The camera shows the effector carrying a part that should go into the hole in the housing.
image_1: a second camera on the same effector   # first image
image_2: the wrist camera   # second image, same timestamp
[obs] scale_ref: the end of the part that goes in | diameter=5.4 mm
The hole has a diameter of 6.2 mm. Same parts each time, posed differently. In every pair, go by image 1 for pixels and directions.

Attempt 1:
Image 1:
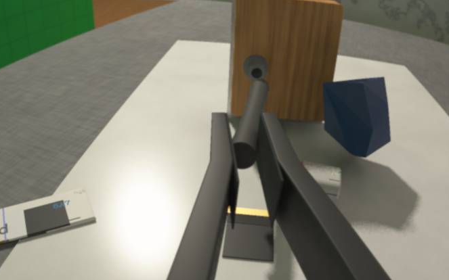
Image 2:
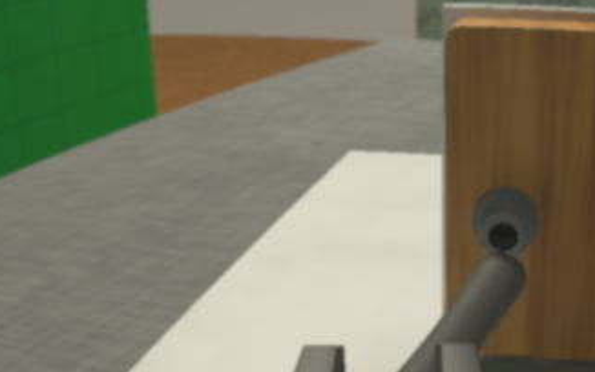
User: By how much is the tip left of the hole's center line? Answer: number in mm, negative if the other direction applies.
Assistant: -1.3
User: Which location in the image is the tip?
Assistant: (261, 83)

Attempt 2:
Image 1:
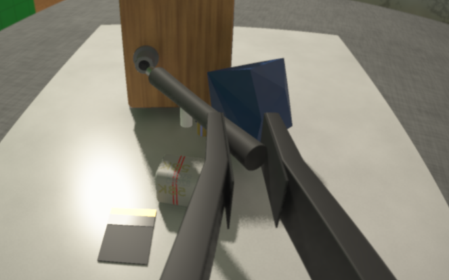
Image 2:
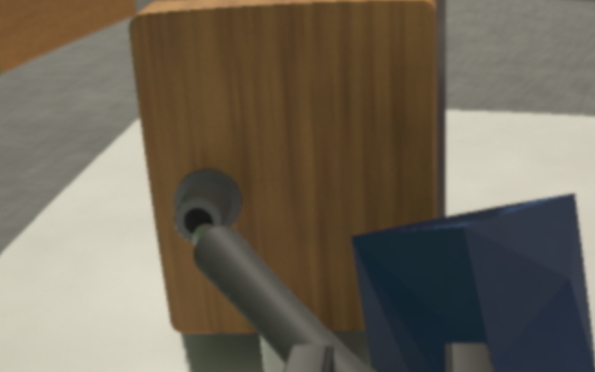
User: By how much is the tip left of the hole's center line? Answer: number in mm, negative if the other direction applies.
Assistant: -3.9
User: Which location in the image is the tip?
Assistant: (150, 71)

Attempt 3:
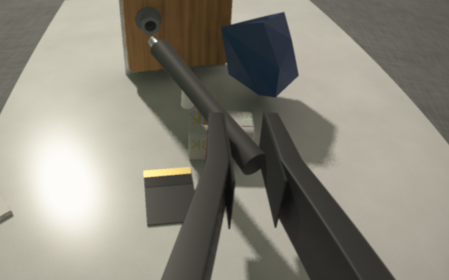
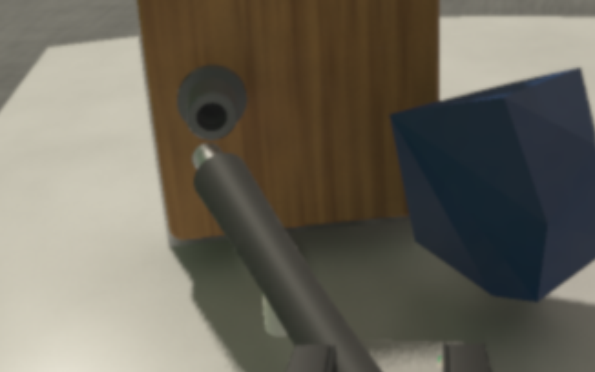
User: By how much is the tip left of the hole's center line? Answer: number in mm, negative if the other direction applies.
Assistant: 0.6
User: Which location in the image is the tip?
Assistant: (153, 40)

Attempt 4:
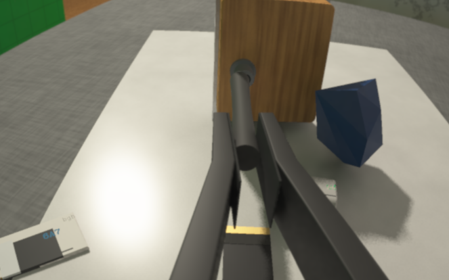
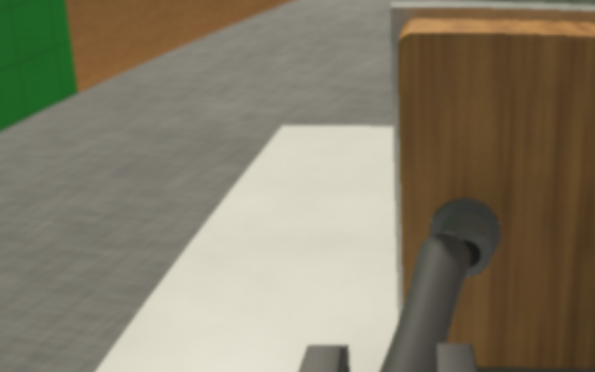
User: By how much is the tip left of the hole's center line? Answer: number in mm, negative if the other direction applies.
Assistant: 2.5
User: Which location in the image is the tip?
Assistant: (239, 75)

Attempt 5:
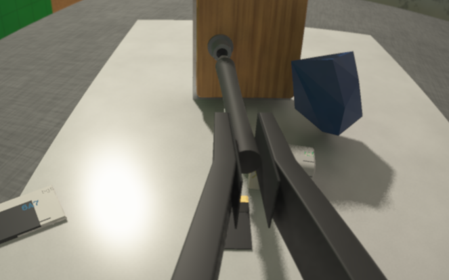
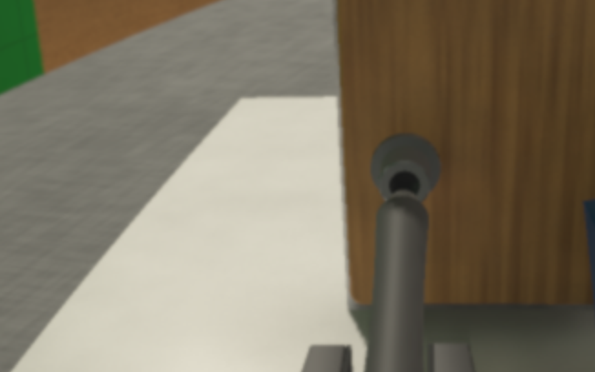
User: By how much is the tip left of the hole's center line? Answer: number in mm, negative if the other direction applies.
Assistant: 0.0
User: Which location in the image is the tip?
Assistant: (223, 60)
